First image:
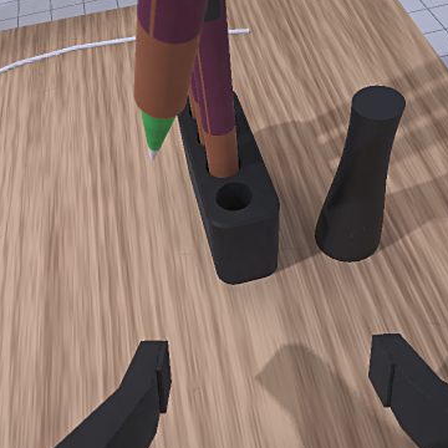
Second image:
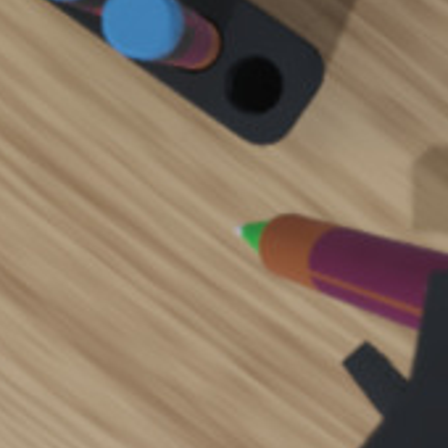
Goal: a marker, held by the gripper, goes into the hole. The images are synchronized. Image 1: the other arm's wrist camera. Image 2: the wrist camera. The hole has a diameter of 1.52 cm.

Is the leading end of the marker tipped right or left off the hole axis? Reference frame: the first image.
Left
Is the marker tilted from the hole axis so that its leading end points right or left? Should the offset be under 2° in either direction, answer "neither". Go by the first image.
Left
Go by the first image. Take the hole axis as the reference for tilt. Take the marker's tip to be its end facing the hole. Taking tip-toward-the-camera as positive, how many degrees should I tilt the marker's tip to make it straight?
19 degrees
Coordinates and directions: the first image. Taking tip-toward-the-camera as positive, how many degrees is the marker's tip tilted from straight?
-19 degrees
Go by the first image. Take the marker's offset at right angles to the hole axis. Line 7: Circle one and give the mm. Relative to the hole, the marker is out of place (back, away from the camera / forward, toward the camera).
Forward, toward the camera, 18.2 mm
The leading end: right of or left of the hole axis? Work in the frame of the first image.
Left
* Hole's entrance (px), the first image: (234, 196)
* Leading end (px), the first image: (152, 158)
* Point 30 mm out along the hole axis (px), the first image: (228, 138)
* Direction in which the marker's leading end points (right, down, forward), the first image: [-0.20, 0.26, 0.95]
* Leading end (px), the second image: (237, 228)
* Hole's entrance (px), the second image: (253, 85)
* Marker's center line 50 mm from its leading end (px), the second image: (332, 259)
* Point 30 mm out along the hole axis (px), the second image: (248, 84)
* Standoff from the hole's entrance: 44.0 mm
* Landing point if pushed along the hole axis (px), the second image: (246, 208)
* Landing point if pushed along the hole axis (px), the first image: (177, 243)
